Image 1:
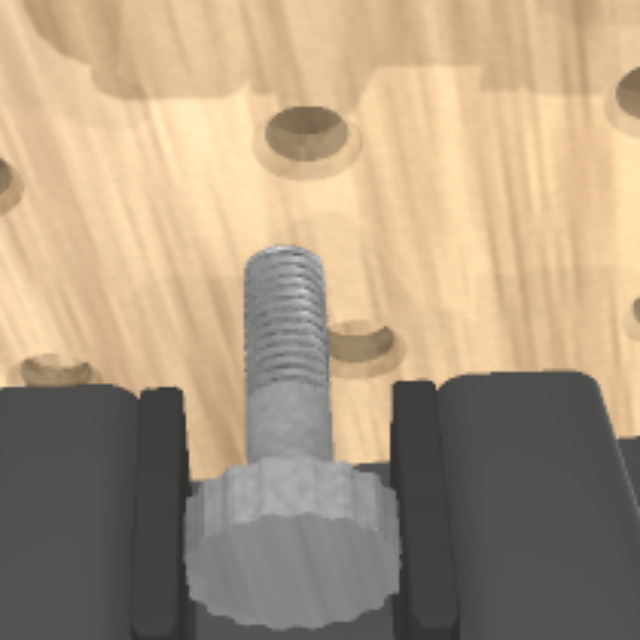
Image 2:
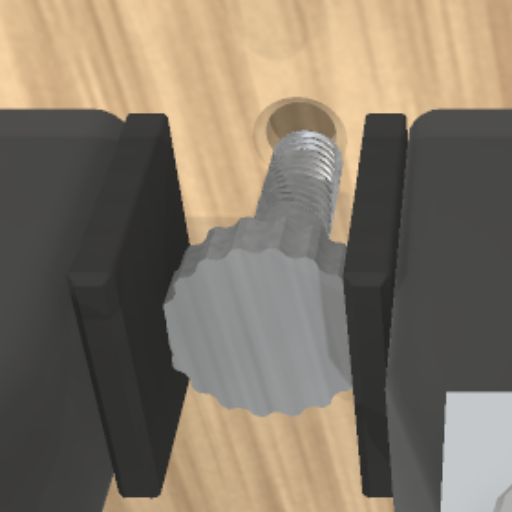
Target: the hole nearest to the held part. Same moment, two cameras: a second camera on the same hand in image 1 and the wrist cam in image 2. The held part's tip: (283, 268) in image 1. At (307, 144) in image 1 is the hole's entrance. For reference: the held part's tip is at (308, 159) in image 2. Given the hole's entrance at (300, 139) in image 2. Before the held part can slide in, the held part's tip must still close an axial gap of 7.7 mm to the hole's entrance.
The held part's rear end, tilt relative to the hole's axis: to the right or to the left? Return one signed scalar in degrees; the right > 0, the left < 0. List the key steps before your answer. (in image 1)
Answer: Tip at (283, 268)
20 mm back along its center line: (293, 569)
If it were straight, that would be at (287, 569)
The difference has a component of 6.1 px to the right
At about 18.98 px/mm, that's 6.1 / 18.98 = 0.3 mm
Its rear end leans asin(0.3 / 20) = 1° that way, so its tip points to the left
Answer: 1

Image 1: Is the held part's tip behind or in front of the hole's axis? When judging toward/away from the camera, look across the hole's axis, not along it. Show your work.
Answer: Image 1: tip at (283, 268), hole at (307, 144)
Image 2: tip at (308, 159), hole at (300, 139)
Let g be the gap along the axis, d the offset away from image 1's camera, and s the offset to the right in image 1
s ≈ -1.6 mm
In image 1 it looks 7.5 mm out along the axis: 0.74 g + 0.67 d + 0.01 s = 7.5
In image 2 it looks 1.3 mm out along the axis: 0.49 g - 0.84 d + 0.22 s = 1.3
Solving: g = 7.8 mm, d = 2.6 mm
Answer: Behind

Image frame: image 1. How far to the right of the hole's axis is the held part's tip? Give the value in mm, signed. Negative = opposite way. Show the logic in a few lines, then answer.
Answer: Tip at (283, 268), hole at (307, 144)
Gap along the axis ≈ 7.7 mm
Pushed straight in, it lands at (282, 172)
Its miss has a component of 24.7 px to the left
Scale that way ≈ 15.92 px/mm
Offset = 24.7 / 15.92 = 1.6 mm
Answer: -1.6

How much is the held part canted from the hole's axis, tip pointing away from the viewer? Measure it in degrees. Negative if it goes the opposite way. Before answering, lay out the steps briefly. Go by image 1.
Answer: If it were straight, the held part would be seen about 52° from end-on
It's seen about 52° from end-on
Its rear end leans 52 - 52 = 0°
Answer: 0
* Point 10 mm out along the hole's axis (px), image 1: (310, 271)
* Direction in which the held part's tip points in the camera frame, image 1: [-0.01, -0.69, 0.72]
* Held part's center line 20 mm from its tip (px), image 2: (267, 333)
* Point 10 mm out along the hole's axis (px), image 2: (284, 209)
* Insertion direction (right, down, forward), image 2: [-0.02, -0.53, 0.84]
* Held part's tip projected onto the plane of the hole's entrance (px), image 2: (318, 107)

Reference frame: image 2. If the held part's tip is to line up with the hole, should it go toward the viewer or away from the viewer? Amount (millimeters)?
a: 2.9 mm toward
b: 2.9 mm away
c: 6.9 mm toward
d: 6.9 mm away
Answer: b

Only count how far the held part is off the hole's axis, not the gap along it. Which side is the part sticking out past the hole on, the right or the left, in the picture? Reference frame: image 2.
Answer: right
